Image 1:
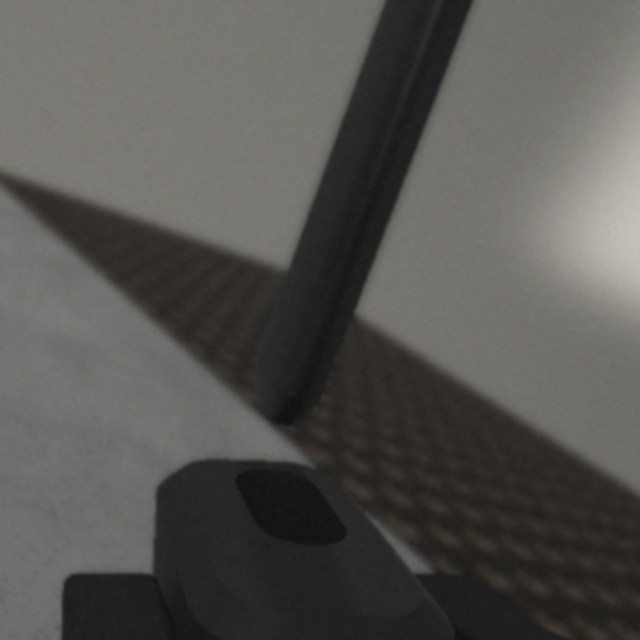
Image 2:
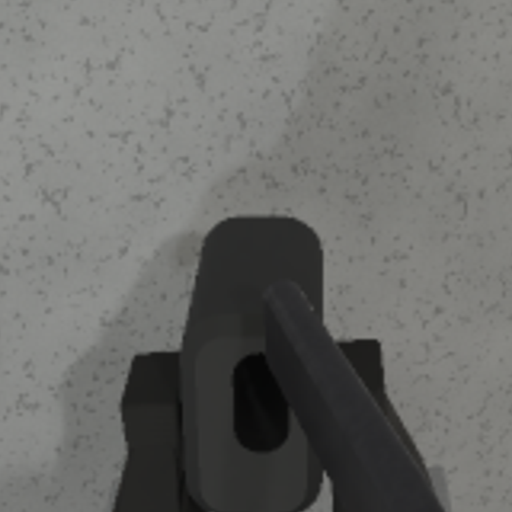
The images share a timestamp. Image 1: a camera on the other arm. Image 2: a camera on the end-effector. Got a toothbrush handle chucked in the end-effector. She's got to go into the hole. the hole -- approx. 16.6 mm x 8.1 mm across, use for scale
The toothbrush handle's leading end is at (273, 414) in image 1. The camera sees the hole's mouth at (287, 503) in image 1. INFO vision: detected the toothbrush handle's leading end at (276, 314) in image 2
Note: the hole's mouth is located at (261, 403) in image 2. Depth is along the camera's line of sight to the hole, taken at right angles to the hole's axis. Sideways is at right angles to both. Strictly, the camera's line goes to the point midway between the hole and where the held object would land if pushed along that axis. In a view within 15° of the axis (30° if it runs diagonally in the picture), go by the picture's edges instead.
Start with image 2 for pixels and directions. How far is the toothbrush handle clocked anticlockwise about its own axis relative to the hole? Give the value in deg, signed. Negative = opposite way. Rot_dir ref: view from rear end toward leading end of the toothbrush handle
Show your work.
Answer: Across its leading end, its midline runs from (265, 316) to (287, 313)
Matched to the hole, that would run from (265, 315) to (287, 313)
So it's rolled about 1° anticlockwise
Answer: +1
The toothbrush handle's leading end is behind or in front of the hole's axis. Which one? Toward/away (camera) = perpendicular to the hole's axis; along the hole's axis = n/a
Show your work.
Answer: Image 2: leading end at (276, 314), hole at (261, 403)
Image 1: leading end at (273, 414), hole at (287, 503)
Let g be the gap along the axis, d the offset away from image 2's camera, and s the offset to the right in image 2
s ≈ 1.2 mm
In image 2 it looks -12.3 mm out along the axis: 0.5 g + 0.87 d - 0.01 s = -12.3
In image 1 it looks 9.7 mm out along the axis: 0.91 g - 0.4 d + 0.09 s = 9.7
Solving: g = 3.5 mm, d = -16.1 mm
Answer: in front
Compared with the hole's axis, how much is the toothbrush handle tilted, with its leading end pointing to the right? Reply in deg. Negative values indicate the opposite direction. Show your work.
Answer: Leading end at (276, 314)
30 mm back along its center line: (338, 419)
If it were straight, that would be at (268, 428)
The difference has a component of 69.4 px to the right
At about 8.69 px/mm, that's 69.4 / 8.69 = 8.0 mm
Its rear end leans asin(8.0 / 30) = 15° that way, so its leading end points to the left
Answer: -15
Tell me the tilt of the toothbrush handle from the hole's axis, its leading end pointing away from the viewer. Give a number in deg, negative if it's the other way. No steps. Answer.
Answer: +2
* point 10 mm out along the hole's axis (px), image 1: (295, 406)
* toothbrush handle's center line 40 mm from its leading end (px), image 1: (402, 67)
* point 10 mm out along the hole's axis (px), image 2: (258, 440)
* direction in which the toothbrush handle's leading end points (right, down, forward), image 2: [-0.24, -0.39, 0.89]
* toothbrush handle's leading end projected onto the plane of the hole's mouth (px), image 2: (277, 303)
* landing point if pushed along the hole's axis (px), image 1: (271, 442)
